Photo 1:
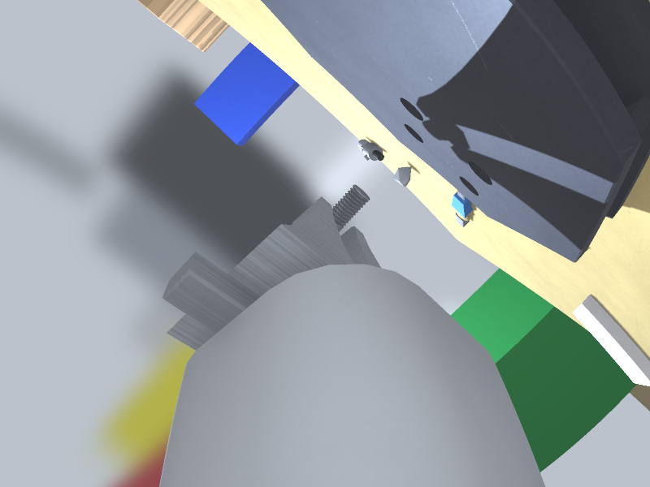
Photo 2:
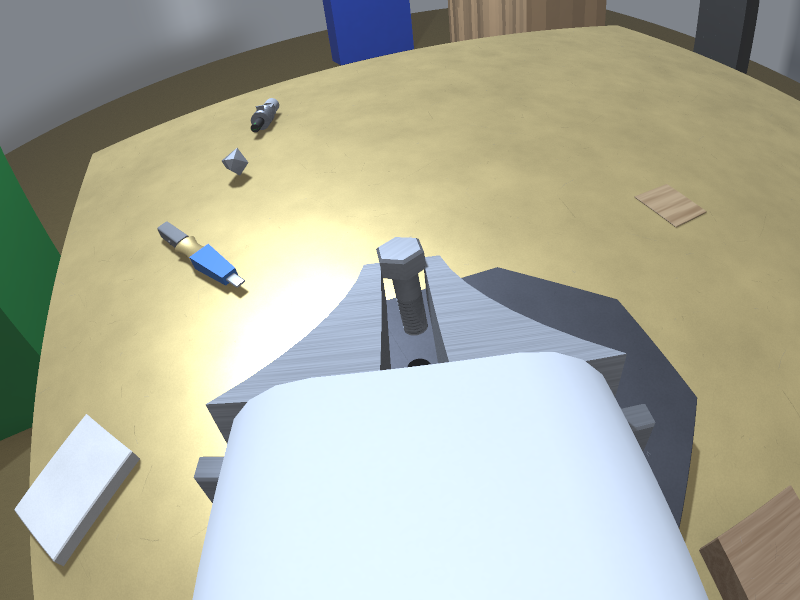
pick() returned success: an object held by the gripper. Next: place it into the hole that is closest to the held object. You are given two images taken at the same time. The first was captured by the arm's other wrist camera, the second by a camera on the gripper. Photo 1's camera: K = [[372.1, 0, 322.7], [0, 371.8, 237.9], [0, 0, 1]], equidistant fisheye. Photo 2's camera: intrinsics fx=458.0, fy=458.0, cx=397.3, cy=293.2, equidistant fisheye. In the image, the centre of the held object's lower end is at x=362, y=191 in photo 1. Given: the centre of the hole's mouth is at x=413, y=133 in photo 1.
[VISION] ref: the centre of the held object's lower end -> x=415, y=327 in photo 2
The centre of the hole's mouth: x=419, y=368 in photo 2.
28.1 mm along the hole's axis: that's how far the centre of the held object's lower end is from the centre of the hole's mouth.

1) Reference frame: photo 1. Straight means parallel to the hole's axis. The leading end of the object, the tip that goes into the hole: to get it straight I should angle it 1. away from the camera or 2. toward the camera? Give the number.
1
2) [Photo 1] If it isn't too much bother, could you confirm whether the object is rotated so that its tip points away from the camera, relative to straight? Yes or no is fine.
No
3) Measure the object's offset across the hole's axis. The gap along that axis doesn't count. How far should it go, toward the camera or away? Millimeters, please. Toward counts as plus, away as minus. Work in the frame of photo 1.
-4.0 mm
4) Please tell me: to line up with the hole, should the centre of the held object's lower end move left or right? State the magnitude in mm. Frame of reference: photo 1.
1.6 mm left
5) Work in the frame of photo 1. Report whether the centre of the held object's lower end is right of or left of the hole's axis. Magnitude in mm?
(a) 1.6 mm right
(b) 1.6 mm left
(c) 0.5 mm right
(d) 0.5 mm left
a
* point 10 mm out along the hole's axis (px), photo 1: x=394, y=152
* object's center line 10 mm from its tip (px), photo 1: x=342, y=212
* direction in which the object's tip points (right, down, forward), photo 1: [0.66, -0.69, -0.31]
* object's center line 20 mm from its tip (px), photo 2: x=405, y=277
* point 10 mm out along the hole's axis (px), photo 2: x=417, y=352
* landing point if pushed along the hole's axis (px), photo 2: x=421, y=378
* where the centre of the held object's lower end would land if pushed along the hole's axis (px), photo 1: x=418, y=135
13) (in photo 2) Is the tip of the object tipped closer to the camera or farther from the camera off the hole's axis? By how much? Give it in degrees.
6° closer
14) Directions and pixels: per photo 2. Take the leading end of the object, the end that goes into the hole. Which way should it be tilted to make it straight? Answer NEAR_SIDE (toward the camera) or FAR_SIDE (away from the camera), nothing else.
FAR_SIDE
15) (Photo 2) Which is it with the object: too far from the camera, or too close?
Too close to the camera, 4.3 mm.
